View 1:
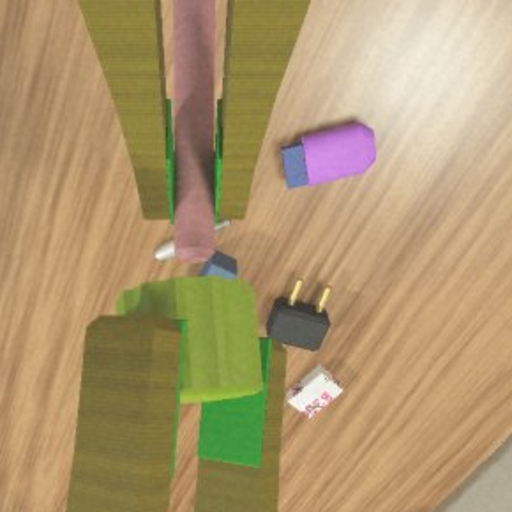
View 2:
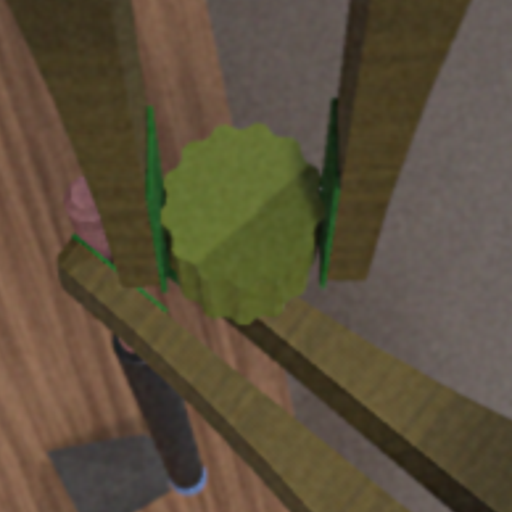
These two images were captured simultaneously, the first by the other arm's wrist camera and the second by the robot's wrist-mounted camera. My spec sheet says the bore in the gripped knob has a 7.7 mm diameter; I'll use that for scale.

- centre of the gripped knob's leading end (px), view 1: [184, 296]
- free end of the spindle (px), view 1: [194, 259]
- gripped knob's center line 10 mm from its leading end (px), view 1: [190, 370]
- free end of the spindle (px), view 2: [86, 193]
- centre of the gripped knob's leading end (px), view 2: [242, 251]
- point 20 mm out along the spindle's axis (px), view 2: [53, 100]
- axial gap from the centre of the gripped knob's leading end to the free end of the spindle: 11.2 mm
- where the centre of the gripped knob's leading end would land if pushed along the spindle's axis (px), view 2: [245, 292]
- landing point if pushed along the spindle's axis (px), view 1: [184, 212]

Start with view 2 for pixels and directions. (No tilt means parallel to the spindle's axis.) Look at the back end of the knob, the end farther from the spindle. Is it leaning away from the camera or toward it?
Toward it

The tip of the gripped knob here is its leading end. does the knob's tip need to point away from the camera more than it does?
no

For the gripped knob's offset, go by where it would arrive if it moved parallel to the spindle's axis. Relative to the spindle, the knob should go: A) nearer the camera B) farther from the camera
B

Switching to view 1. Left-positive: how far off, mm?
1.4 mm

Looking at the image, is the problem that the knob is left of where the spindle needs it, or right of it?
It's left of it.

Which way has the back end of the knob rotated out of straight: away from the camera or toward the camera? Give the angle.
Toward the camera, 6°

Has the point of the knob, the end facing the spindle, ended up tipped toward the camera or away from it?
Away from it
